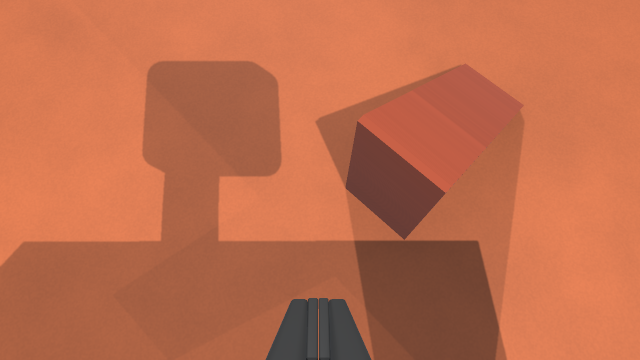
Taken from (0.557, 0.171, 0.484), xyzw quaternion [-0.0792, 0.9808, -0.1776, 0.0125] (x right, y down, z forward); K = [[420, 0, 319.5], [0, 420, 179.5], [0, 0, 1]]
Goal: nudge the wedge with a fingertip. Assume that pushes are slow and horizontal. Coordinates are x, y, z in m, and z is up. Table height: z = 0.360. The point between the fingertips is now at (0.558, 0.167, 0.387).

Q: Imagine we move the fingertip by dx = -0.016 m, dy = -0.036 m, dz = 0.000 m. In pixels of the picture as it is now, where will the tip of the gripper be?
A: (406, 177)

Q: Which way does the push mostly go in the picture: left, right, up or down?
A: up

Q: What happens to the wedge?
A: It slides along with almost no turn.
